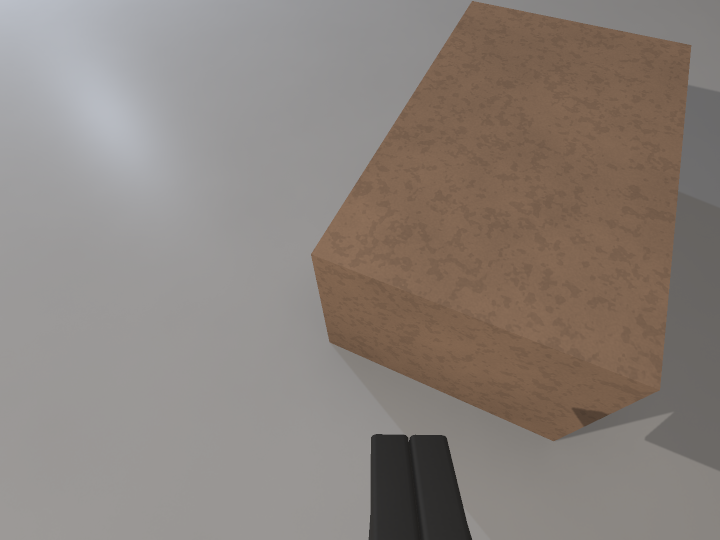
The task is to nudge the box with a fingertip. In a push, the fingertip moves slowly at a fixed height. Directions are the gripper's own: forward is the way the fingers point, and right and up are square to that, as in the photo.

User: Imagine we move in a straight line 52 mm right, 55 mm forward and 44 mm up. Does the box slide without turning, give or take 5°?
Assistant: No.
